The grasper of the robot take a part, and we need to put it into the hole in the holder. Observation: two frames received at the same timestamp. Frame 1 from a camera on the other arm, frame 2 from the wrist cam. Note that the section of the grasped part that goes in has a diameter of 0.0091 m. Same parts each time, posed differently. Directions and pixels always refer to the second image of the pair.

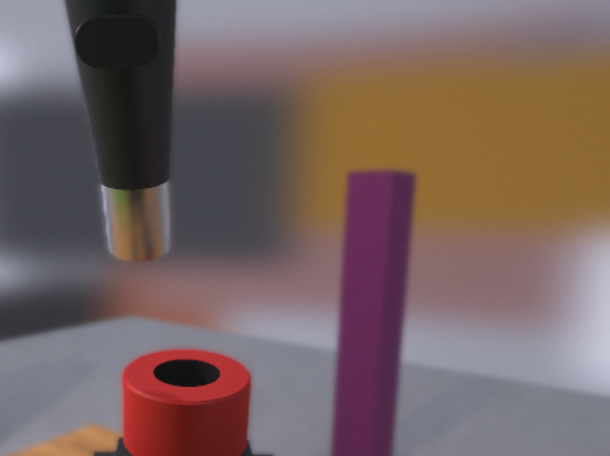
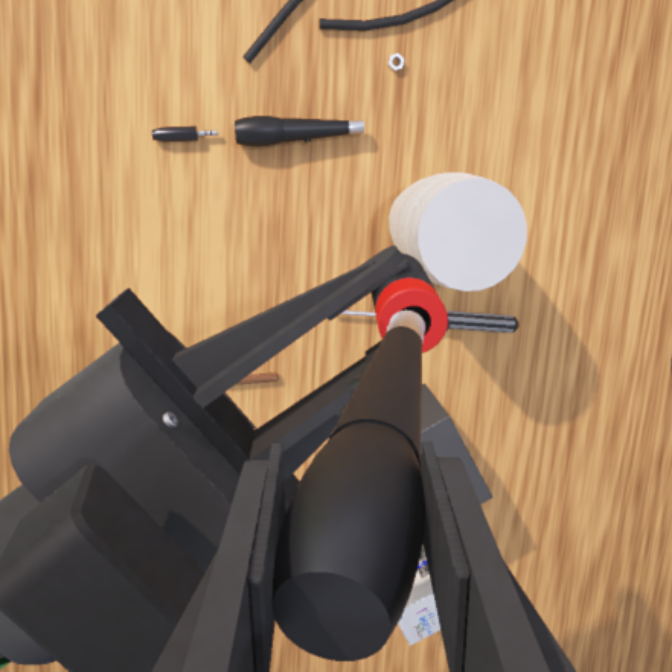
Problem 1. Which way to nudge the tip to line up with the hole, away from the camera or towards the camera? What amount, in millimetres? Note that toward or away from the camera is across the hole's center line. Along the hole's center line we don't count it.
Away, 7 mm

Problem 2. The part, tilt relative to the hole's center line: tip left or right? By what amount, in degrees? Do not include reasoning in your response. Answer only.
Right, 13.5 degrees
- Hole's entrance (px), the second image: (413, 322)
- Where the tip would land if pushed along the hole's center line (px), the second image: (399, 303)
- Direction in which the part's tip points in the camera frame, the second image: [0.19, -0.39, 0.90]
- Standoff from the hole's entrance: 19 mm

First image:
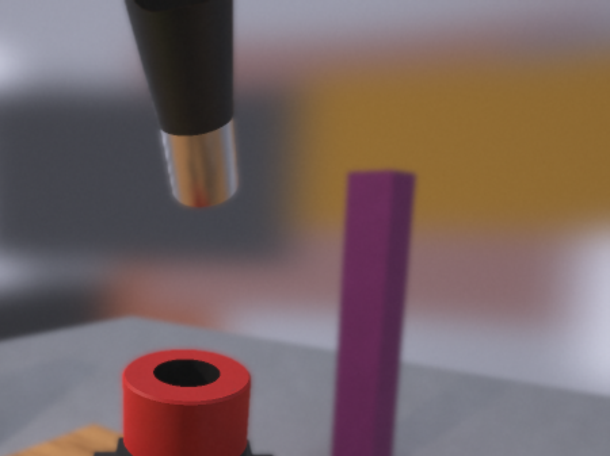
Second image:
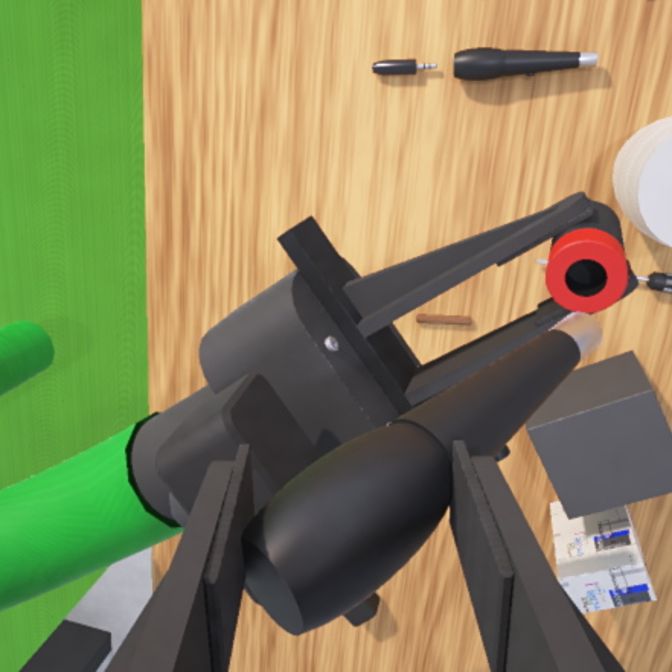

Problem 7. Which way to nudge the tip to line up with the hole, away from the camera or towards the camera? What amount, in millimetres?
Towards, 2 mm

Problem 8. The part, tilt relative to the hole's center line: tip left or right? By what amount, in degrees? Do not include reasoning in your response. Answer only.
Right, 27.1 degrees
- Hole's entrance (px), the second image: (585, 278)
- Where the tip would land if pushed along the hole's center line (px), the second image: (585, 286)
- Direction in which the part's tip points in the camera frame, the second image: [0.72, -0.38, 0.58]
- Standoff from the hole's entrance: 28 mm

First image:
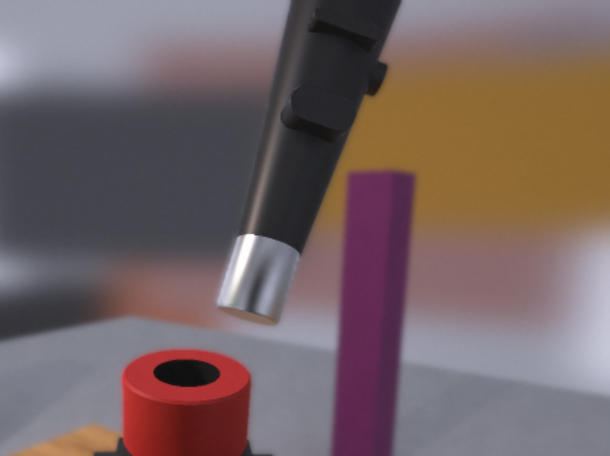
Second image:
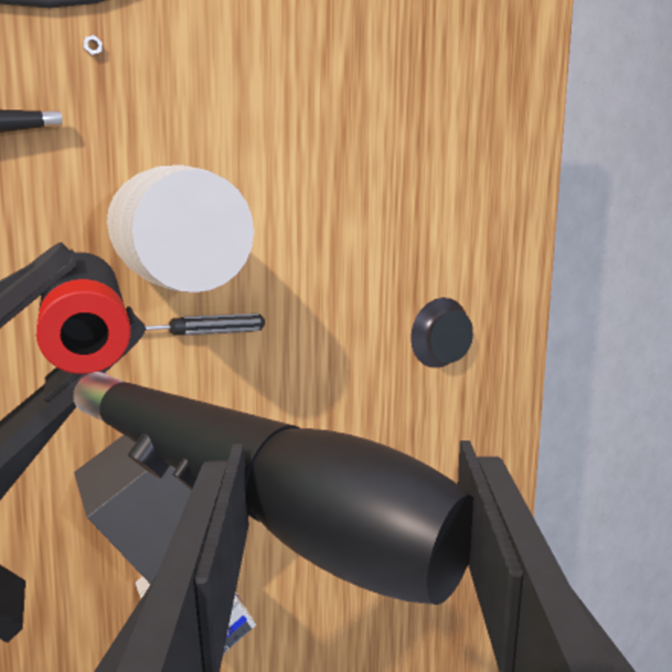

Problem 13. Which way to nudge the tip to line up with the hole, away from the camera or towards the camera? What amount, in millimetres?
Towards, 10 mm

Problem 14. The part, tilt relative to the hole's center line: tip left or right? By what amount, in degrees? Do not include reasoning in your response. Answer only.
Left, 30.2 degrees
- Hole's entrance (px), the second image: (84, 333)
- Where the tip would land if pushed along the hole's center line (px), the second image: (90, 372)
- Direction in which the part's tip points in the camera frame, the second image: [-0.80, -0.17, 0.57]
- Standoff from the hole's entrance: 11 mm
